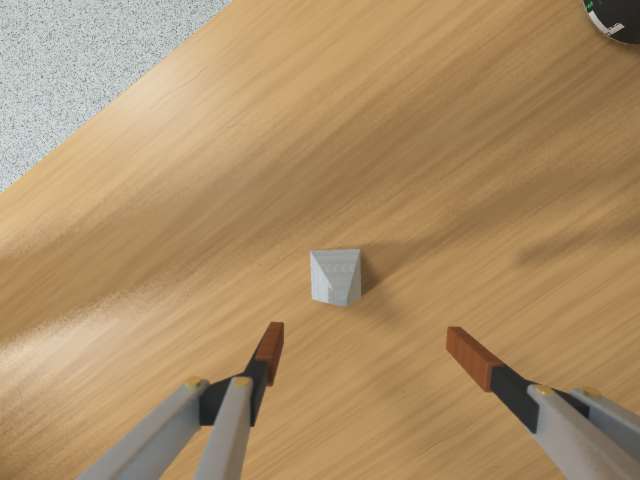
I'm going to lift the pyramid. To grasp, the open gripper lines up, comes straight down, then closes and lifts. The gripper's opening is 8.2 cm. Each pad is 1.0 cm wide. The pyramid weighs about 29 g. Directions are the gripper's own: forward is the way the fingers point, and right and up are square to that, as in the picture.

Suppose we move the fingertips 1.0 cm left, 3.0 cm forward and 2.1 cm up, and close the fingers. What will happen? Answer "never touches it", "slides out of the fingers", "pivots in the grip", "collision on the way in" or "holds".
holds

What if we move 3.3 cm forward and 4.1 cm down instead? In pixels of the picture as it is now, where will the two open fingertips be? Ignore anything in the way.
[289, 372] and [418, 375]

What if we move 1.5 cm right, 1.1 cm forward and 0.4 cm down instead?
[314, 332] and [463, 335]

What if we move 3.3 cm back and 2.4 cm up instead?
[274, 311] and [489, 317]

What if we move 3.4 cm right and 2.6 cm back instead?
[358, 363] and [555, 368]

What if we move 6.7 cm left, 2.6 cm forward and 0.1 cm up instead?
[176, 310] and [314, 313]

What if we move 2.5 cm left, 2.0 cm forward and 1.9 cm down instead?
[245, 347] and [386, 351]

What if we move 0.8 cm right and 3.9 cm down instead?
[297, 405] and [455, 409]

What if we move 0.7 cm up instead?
[283, 320] and [446, 324]
